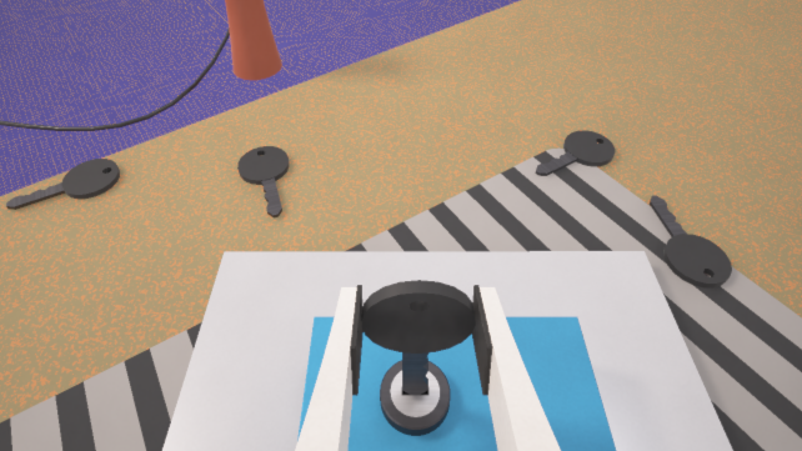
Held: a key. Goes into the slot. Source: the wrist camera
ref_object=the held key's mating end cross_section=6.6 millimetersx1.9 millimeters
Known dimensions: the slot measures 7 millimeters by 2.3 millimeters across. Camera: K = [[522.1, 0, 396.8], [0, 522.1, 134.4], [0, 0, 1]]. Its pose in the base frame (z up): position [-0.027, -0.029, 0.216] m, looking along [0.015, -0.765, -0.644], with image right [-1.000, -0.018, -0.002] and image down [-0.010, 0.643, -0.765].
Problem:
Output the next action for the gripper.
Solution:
It's lined up and straight, so guide it straight in.

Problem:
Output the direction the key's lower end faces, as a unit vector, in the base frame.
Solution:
[0.00, 0.00, -1.00]

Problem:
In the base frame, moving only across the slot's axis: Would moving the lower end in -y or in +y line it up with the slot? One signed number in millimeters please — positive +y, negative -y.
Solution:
-0.2

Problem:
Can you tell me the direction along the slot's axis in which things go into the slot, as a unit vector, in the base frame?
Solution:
[0.00, 0.00, -1.00]

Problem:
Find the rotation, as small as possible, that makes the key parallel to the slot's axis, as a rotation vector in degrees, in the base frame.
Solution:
[0, 0, 0]
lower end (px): (415, 391)
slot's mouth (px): (415, 391)
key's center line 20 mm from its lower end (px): (416, 352)

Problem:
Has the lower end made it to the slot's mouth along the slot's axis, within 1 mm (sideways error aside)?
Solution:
yes
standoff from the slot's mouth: 0.2 mm
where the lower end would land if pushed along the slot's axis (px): (415, 391)
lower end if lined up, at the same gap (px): (415, 390)
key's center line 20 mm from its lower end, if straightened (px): (417, 352)
